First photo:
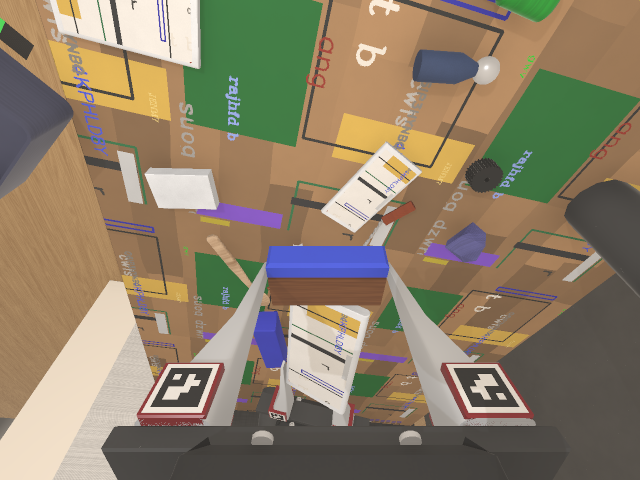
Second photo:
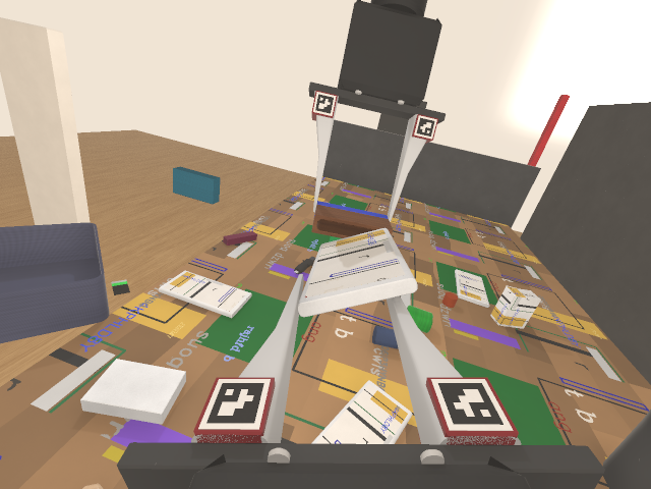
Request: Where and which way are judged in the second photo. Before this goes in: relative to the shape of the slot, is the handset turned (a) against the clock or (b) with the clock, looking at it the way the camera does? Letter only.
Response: a
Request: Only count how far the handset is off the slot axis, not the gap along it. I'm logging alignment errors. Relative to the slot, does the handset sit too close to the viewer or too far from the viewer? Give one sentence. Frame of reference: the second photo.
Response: It sits too far from the viewer.
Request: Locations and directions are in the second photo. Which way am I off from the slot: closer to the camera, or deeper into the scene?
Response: Deeper into the scene.
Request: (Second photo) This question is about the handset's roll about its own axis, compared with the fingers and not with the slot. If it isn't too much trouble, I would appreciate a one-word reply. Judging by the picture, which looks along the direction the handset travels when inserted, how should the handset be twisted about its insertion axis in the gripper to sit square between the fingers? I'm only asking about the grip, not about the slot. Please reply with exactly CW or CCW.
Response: CW
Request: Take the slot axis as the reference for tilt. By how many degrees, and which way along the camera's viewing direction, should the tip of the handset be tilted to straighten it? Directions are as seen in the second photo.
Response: 12° toward the camera
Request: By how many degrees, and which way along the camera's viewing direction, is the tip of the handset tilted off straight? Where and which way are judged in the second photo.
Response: 12° away from the camera
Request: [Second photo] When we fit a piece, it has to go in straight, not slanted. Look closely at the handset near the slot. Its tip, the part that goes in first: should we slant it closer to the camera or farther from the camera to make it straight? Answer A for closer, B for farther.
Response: A
